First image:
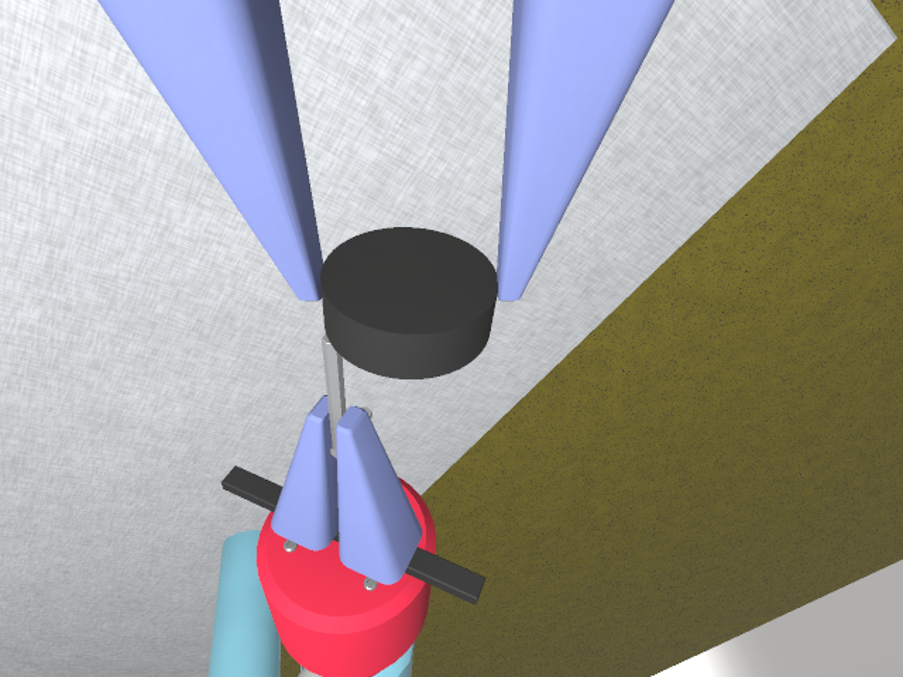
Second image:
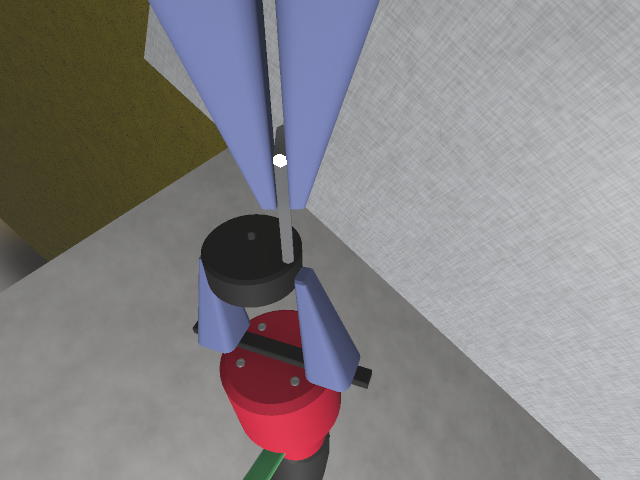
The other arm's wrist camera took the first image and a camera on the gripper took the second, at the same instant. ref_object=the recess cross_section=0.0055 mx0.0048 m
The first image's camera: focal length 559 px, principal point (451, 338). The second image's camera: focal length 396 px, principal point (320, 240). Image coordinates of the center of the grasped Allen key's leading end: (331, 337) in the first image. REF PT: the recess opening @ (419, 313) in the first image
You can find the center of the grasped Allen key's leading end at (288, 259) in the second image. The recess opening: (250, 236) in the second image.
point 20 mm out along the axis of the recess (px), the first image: (416, 364)
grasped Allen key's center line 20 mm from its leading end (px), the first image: (335, 388)
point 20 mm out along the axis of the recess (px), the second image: (245, 200)
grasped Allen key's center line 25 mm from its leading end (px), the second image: (284, 212)
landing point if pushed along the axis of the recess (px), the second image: (288, 264)
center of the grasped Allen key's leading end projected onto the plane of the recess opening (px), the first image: (330, 330)

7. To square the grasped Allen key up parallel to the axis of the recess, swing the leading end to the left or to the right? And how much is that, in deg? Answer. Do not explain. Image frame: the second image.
0°

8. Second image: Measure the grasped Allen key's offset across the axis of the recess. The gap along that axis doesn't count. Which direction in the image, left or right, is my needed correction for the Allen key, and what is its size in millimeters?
Left, 14.6 mm

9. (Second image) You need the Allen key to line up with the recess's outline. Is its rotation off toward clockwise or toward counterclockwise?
It's off toward counterclockwise.

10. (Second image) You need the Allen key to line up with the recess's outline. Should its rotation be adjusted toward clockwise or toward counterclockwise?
It should be adjusted toward clockwise.

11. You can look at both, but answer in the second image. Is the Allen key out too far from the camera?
No
